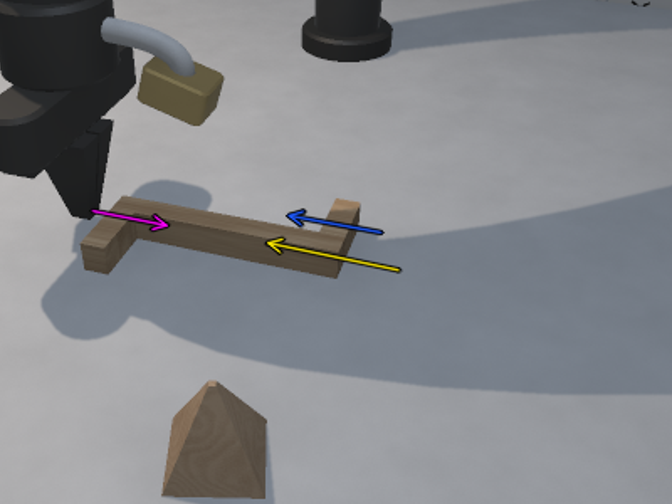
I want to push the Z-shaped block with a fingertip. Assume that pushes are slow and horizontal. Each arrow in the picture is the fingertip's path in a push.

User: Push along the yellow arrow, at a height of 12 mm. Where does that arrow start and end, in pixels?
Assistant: From (398, 270) to (268, 243)

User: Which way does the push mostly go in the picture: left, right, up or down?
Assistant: left

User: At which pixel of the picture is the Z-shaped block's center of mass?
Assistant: (225, 235)

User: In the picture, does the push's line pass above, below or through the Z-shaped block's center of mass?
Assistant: Through it

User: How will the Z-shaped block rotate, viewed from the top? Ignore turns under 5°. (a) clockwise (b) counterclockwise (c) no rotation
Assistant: c
